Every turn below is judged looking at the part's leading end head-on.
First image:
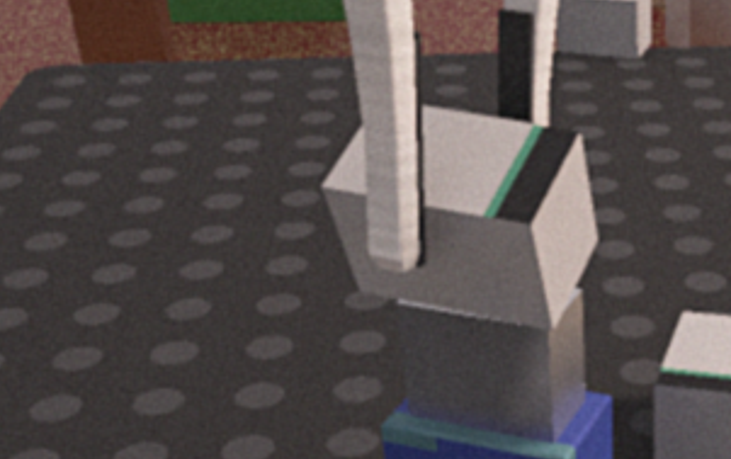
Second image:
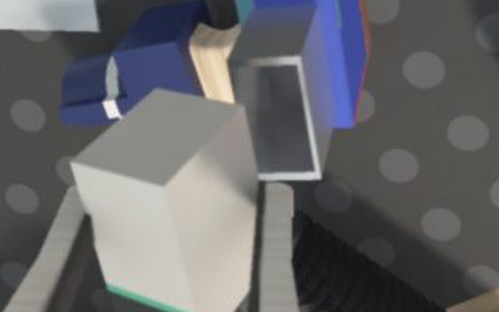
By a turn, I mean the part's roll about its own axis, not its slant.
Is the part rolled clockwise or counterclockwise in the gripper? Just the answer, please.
clockwise
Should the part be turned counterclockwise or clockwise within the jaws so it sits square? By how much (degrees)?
counterclockwise, 10.4 deg
